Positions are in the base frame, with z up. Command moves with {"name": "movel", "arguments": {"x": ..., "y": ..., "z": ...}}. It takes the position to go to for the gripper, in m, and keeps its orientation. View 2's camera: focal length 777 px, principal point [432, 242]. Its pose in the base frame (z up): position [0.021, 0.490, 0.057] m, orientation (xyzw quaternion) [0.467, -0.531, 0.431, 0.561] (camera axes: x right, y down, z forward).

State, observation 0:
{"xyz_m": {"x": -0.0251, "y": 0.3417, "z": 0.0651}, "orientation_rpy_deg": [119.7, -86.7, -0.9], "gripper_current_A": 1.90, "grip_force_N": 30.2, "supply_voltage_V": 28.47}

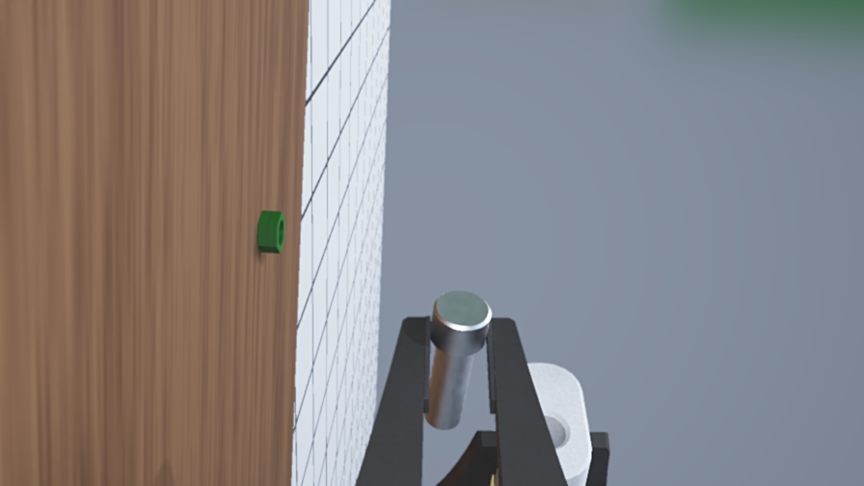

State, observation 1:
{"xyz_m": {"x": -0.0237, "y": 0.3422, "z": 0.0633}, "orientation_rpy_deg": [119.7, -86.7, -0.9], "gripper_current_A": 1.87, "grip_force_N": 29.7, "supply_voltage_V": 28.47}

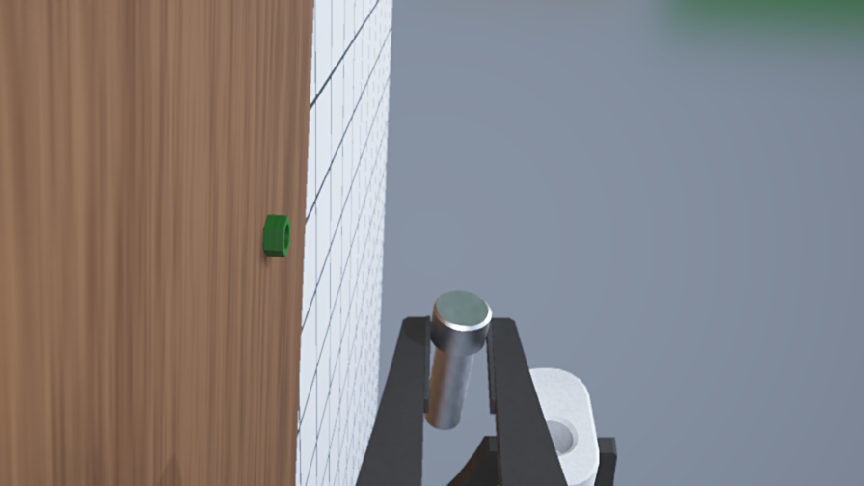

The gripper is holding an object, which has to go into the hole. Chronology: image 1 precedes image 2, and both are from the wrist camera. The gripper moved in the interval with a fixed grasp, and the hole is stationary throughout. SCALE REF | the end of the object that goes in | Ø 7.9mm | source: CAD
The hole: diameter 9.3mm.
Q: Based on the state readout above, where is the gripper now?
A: {"x": -0.0237, "y": 0.3422, "z": 0.0633}
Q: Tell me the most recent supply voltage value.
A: 28.47 V
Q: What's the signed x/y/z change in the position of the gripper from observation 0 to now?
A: {"x": 0.0014, "y": 0.0005, "z": -0.0018}
